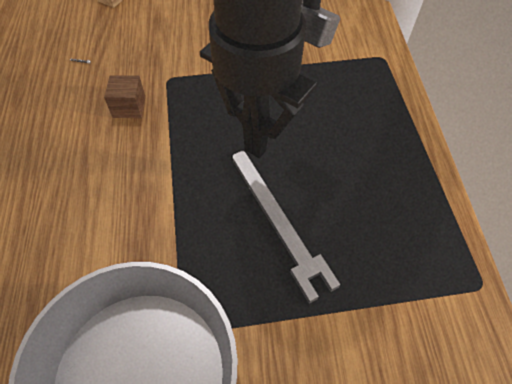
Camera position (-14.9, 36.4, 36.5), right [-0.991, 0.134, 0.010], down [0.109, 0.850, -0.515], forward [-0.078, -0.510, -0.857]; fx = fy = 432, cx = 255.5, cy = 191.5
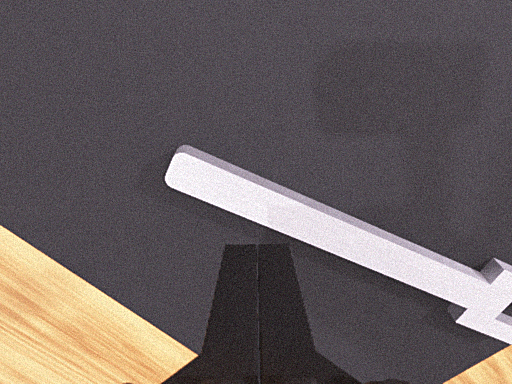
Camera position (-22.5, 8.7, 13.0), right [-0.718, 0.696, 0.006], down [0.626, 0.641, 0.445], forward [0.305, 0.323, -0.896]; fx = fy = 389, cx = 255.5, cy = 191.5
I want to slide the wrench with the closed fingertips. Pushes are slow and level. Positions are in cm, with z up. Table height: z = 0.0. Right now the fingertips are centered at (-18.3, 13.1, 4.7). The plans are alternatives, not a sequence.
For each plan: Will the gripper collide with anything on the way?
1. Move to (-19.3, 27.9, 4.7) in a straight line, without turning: No
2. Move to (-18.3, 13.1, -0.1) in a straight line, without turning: Yes
